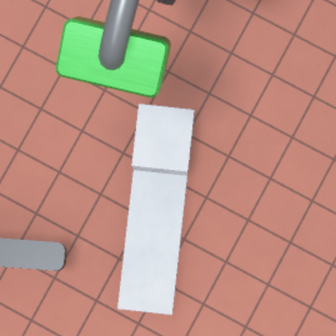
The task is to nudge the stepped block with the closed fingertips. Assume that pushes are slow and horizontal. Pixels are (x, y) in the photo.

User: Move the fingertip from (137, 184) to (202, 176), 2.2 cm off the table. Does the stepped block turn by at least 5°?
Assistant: No.
